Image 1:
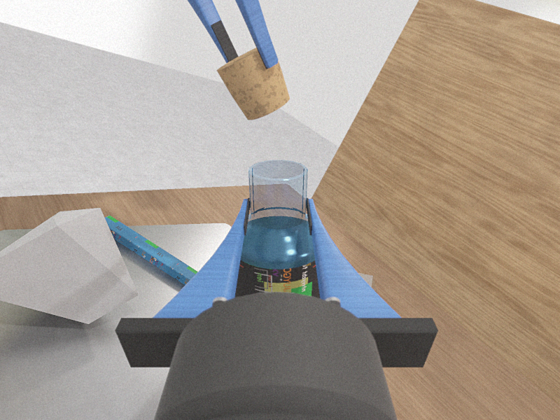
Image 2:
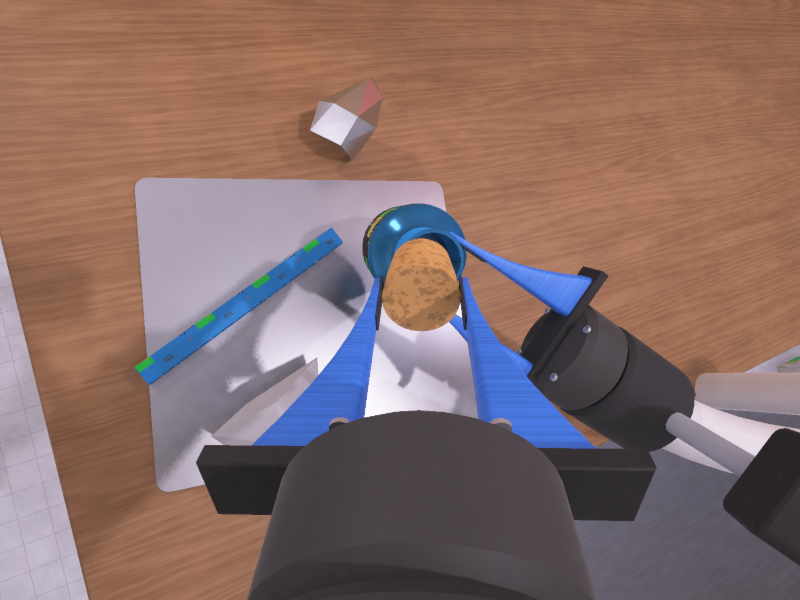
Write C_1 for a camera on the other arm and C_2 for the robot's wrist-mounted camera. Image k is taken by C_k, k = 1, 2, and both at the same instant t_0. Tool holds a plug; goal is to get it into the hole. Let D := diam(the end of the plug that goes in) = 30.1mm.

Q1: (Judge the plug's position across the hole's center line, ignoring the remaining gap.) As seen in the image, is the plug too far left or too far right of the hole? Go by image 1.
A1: Too far left
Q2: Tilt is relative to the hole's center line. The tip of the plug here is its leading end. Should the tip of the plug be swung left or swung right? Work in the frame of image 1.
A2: It should be swung left.
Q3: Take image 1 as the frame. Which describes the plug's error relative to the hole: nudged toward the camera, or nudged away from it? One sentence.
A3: It's nudged away from the camera.
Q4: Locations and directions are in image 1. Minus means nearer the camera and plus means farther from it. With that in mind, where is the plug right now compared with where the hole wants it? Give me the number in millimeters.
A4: +11.1 mm
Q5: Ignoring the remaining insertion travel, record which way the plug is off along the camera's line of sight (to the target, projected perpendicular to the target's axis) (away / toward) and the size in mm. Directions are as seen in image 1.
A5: Away, 11.1 mm
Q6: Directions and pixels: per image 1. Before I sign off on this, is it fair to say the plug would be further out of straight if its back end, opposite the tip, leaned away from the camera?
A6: No
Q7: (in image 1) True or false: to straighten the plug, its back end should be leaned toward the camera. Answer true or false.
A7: false
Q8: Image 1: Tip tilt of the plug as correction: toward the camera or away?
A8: As correction, the tip should be tilted 5° toward the camera.
